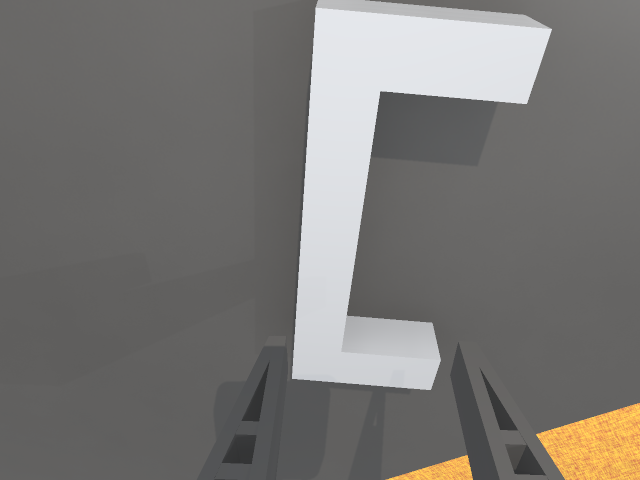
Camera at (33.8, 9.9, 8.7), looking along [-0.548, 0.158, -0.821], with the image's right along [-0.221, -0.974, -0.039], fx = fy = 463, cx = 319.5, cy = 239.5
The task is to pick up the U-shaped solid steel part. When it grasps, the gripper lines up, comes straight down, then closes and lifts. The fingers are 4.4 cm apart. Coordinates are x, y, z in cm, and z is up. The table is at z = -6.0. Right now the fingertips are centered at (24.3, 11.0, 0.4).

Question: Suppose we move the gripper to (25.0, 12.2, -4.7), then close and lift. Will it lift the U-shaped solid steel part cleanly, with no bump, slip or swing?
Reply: Yes.

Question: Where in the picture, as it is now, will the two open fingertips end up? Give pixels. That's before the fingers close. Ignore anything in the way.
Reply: (264, 231) and (389, 234)

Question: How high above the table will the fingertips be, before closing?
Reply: 1.3 cm

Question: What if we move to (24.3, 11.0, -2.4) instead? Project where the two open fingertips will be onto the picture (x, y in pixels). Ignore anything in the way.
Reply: (295, 285) and (436, 289)

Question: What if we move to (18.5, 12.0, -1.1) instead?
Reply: (308, 432) and (430, 436)
